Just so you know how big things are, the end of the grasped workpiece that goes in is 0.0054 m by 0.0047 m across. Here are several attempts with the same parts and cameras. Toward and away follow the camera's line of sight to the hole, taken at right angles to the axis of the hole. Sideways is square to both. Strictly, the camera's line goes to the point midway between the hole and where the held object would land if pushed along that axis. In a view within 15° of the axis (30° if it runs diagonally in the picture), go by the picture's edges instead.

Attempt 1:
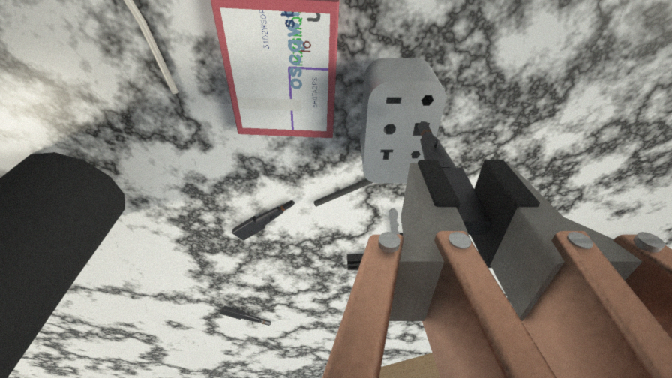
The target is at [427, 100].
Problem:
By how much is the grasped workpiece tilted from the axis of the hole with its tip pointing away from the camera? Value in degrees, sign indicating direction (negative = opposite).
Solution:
3

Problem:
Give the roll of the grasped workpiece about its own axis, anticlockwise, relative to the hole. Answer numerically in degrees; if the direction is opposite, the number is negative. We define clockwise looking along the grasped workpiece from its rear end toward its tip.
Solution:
0

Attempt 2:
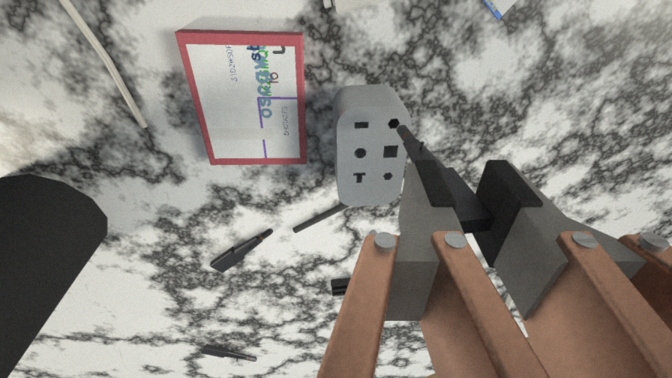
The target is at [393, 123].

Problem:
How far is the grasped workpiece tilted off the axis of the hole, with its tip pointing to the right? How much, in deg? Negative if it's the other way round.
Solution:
-5

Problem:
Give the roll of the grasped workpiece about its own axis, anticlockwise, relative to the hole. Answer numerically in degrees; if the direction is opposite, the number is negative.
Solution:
-1

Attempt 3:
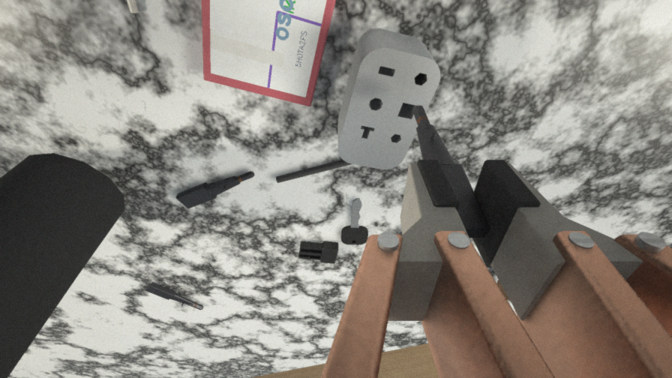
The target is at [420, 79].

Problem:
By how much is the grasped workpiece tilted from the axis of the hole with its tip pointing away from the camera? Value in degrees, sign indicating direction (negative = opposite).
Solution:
-8

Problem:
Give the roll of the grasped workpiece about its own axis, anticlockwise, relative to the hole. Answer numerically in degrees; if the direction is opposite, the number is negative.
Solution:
15

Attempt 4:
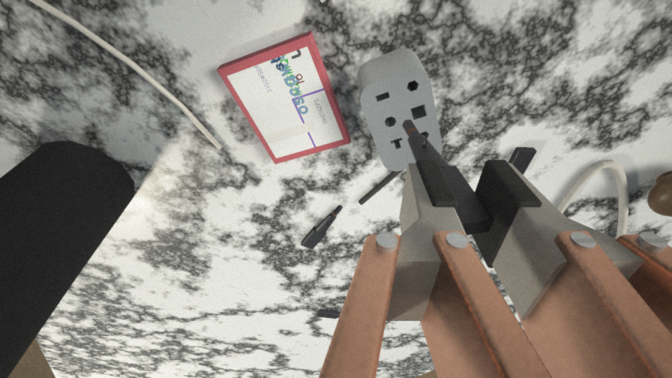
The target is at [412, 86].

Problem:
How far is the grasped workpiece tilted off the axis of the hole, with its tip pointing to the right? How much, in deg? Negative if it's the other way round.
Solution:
-7

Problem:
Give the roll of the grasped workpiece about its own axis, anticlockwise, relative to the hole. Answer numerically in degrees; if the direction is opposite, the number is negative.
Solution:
-17

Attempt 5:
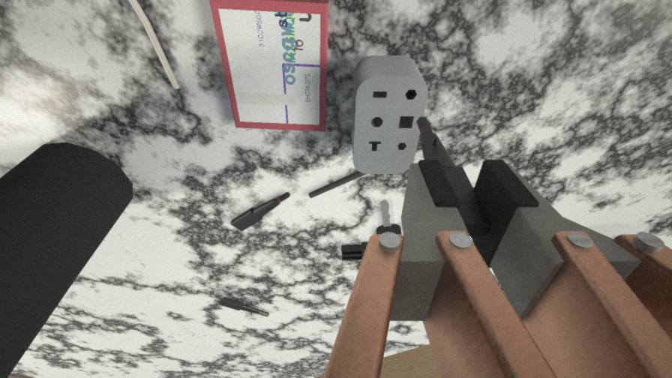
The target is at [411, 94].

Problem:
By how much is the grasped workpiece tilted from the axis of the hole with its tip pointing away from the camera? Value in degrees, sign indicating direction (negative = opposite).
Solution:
0

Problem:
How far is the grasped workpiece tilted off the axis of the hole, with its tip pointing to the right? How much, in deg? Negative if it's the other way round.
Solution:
0

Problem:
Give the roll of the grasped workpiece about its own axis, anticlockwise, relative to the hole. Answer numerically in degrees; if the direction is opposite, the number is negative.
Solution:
0

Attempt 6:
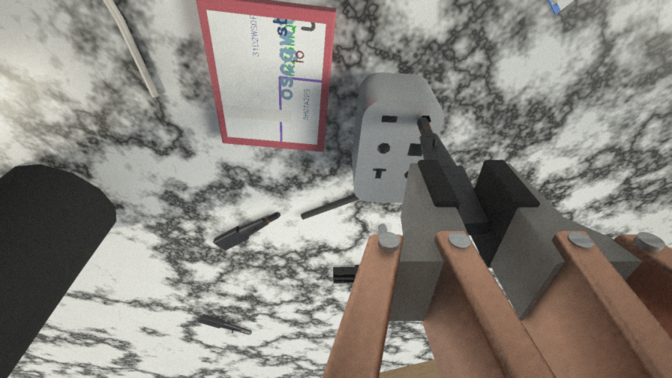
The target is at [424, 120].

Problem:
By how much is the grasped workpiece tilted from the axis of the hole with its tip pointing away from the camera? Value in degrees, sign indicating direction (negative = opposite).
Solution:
1

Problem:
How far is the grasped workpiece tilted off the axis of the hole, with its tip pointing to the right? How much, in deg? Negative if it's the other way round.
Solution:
0

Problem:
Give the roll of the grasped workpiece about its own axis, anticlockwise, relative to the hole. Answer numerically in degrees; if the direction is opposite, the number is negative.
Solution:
12

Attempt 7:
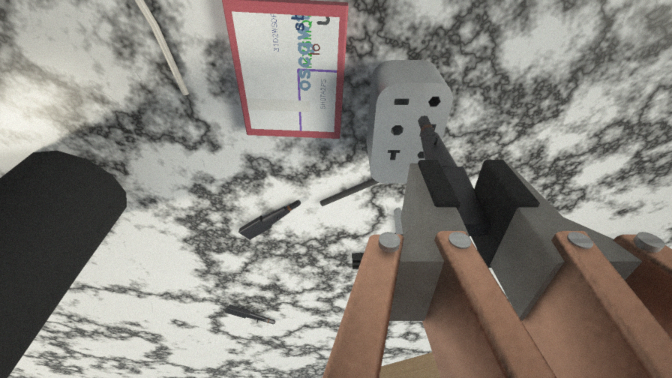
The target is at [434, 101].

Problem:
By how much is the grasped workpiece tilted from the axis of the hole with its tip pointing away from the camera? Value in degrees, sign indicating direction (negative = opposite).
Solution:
0

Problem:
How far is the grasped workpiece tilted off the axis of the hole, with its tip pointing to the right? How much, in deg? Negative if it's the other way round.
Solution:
1

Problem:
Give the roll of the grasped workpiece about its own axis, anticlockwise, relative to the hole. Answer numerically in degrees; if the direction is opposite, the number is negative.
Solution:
2

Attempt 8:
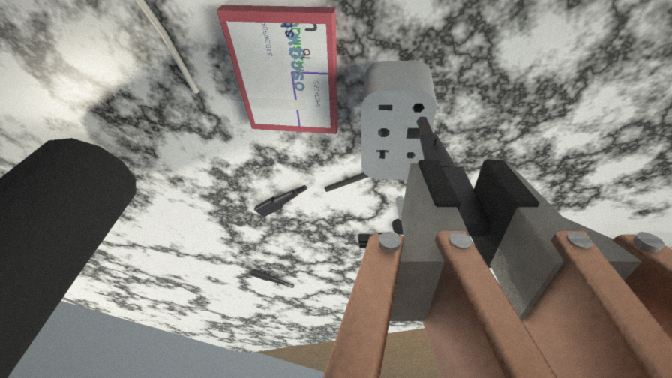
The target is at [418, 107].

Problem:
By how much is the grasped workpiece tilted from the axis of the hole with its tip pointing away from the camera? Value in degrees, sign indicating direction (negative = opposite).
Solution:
5

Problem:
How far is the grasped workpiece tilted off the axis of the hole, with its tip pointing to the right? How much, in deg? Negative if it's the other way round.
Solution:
-8

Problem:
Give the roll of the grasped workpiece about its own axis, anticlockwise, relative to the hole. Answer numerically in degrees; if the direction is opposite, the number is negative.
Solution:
-4
